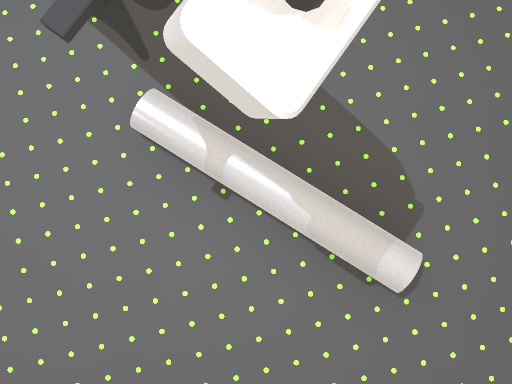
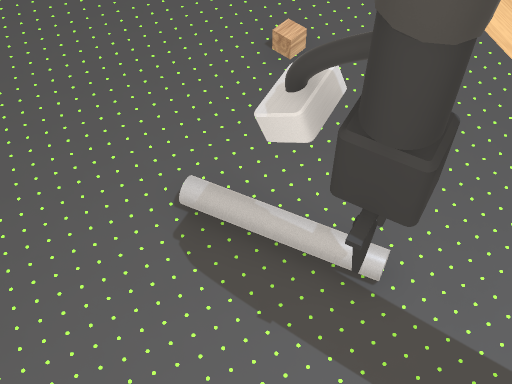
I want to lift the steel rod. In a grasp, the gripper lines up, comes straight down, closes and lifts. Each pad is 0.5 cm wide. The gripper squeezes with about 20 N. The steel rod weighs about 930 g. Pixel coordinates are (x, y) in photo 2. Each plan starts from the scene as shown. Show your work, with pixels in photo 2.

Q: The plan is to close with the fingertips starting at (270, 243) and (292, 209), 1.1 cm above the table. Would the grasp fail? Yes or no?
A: Way in: clear.
The fingers overlap it by 1.7 cm from their tips.
Width at the pads: 2.8 cm
Once gripped, the pads press on it head-on.
Weight: about 930 g
Center of mass: (281, 225), 0.1 cm horizontally from the middle of where it's gripped
The pads can hold that.
Answer: No

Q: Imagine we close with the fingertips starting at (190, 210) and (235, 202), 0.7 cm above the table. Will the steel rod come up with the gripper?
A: Way in: a finger hits the steel rod at (236, 192).
Answer: No

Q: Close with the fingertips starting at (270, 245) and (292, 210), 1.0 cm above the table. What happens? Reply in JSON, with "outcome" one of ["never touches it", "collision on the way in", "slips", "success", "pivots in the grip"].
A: Way in: clear.
The fingers overlap it by 1.8 cm from their tips.
Width at the pads: 2.8 cm
Once gripped, the pads press on it head-on.
Weight: about 930 g
Center of mass: (281, 225), 0.1 cm horizontally from the middle of where it's gripped
The pads can hold that.
Answer: {"outcome": "success"}
